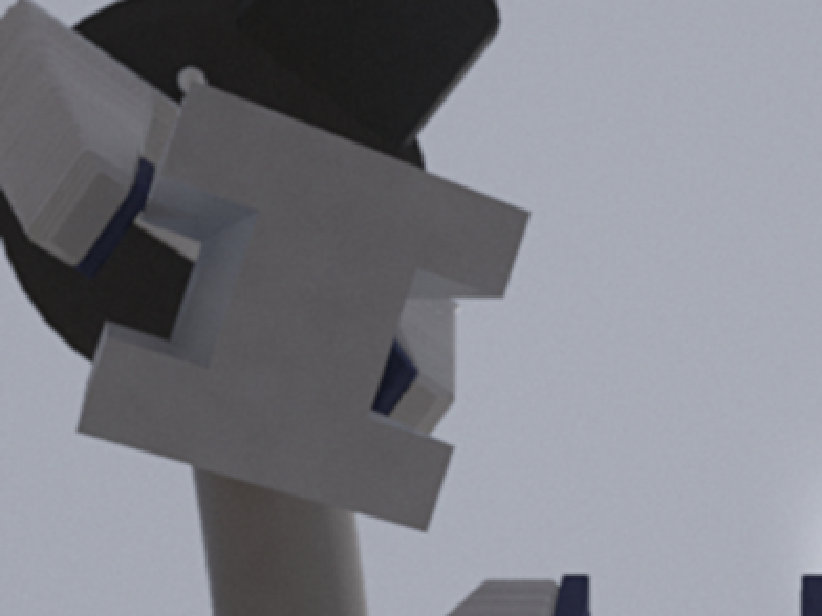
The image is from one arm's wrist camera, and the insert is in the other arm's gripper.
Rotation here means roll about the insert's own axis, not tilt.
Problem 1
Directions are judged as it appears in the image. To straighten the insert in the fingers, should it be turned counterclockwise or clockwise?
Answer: clockwise
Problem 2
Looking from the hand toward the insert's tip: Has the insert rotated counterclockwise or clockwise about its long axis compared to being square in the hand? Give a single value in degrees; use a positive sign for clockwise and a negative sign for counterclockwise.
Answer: 15
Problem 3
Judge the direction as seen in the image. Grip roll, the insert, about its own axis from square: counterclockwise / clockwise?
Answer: counterclockwise
